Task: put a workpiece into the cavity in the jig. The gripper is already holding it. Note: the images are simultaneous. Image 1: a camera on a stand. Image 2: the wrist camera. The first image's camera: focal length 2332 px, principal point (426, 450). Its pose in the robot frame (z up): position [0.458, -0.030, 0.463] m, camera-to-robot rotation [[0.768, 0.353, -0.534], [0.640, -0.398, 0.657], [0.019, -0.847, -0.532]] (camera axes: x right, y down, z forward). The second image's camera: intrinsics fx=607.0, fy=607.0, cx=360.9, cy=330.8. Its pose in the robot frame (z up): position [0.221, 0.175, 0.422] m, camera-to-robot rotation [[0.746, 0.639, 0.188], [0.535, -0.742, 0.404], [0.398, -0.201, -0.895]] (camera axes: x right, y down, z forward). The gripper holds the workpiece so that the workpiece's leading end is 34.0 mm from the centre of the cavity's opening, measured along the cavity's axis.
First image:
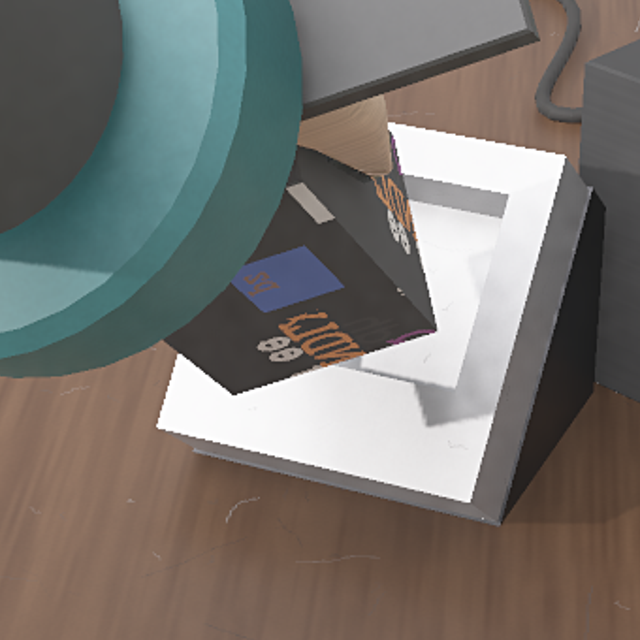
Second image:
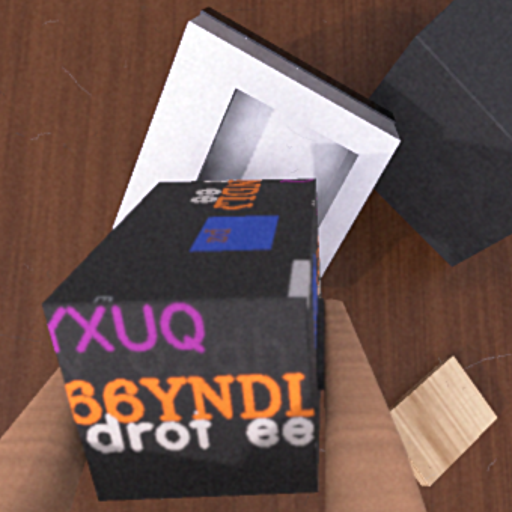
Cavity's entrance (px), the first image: (385, 272)
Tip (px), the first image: (314, 265)
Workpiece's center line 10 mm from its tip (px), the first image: (295, 245)
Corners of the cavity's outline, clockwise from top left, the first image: (319, 157), (509, 194), (454, 392), (264, 349)
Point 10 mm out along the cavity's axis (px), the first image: (370, 257)
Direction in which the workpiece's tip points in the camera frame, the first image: [0.29, 0.27, 0.92]
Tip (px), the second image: (245, 253)
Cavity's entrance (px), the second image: (270, 181)
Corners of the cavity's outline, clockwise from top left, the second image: (235, 87), (359, 154), (300, 260), (184, 206)
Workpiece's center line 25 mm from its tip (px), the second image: (231, 294)
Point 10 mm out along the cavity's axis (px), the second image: (267, 192)
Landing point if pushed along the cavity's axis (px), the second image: (257, 205)
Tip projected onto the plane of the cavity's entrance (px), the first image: (372, 315)
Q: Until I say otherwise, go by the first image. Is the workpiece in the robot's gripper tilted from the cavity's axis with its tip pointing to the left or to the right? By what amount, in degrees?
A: 1.2 degrees right
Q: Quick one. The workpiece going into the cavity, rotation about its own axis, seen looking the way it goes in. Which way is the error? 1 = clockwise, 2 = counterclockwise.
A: 2
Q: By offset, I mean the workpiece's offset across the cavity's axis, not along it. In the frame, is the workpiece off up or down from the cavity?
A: down
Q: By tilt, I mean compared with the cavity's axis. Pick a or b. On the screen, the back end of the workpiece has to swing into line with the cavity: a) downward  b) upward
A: a
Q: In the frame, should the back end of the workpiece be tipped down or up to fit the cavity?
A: down
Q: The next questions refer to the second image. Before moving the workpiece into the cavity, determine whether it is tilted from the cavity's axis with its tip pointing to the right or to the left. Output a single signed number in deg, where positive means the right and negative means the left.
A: 1.5
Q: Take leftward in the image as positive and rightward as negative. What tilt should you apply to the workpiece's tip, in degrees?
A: 1.5°
